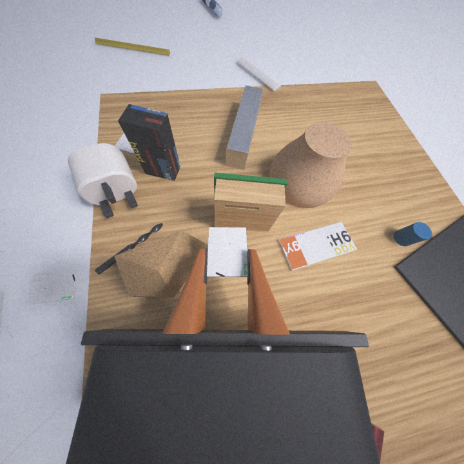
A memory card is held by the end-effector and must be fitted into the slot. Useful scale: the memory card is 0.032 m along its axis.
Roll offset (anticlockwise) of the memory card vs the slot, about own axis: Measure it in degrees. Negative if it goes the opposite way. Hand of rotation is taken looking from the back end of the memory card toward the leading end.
3

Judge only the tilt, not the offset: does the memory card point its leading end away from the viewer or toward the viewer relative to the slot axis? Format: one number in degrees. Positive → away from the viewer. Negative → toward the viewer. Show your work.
If it were straight, the memory card would be seen about 66° from end-on
It's seen about 64° from end-on
Its back end leans 66 - 64 = 2° toward the viewer, so its leading end points away from the viewer
Answer: 2

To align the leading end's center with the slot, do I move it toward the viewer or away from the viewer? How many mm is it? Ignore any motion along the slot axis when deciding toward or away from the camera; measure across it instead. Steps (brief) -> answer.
Leading end at (227, 227), slot at (241, 207)
Gap along the axis ≈ 21.1 mm
Pushed straight in, it lands at (229, 200)
Its miss has a component of 6.6 px toward the viewer
Scale that way ≈ 0.74 px/mm
Offset = 6.6 / 0.74 = 8.9 mm
Answer: away, 8.9 mm

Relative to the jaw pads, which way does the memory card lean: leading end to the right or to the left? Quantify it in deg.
left, 1 deg
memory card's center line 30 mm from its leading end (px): (227, 273)
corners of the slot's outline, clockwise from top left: (224, 204), (258, 207), (258, 209), (224, 207)
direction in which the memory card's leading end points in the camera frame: [0.00, -0.92, 0.38]
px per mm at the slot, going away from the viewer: 0.7
